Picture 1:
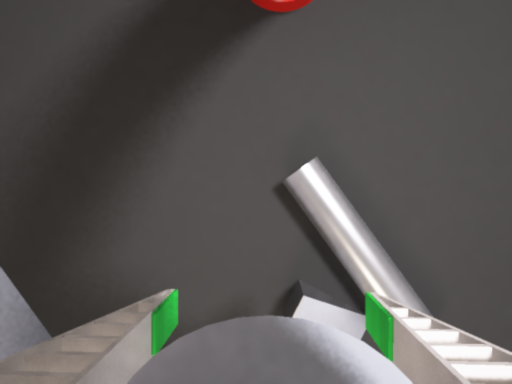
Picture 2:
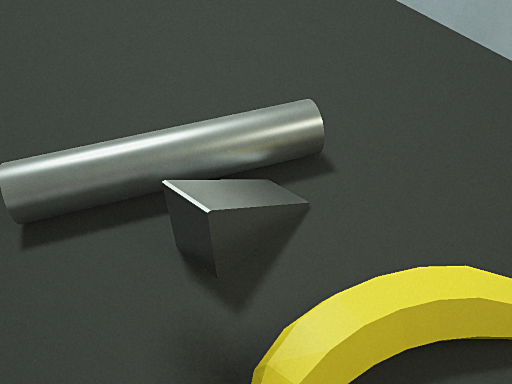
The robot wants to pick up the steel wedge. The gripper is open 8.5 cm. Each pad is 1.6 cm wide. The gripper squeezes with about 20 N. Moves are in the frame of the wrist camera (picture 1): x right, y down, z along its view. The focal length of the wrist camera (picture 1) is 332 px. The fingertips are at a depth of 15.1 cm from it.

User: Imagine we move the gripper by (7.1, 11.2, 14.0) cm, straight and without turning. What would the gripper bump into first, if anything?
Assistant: Nothing

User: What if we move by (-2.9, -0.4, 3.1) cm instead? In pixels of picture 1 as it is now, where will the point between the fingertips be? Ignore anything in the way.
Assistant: (215, 282)

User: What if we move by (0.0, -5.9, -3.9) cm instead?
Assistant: (275, 175)

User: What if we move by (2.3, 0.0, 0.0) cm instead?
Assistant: (320, 308)
